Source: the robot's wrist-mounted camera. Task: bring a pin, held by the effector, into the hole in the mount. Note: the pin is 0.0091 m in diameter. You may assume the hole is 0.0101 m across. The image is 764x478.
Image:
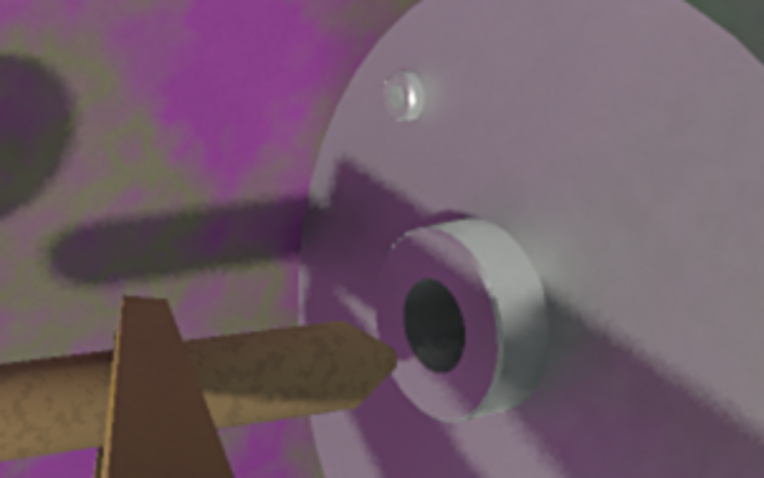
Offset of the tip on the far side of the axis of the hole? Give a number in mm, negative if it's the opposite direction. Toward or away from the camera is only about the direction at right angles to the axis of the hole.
-1.1

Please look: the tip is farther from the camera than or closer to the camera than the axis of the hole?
Closer
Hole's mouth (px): [433, 326]
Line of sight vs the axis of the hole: 53.0°

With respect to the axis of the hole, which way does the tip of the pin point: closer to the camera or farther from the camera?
Closer

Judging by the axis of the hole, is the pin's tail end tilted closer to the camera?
No
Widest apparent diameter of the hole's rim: 96 px
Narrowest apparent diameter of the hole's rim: 59 px
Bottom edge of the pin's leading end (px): [392, 371]
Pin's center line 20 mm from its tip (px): [217, 382]
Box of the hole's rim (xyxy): [403, 278, 465, 373]
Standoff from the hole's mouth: 7.0 mm
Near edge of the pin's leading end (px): [397, 357]
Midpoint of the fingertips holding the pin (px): [127, 382]

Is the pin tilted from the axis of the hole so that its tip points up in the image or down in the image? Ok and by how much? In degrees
4.1° down

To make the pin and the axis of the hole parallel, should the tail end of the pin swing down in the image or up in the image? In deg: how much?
4.1° down
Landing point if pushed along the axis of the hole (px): [444, 346]
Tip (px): [389, 358]
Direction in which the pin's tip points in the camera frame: [0.92, -0.12, 0.37]
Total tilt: 4.6°
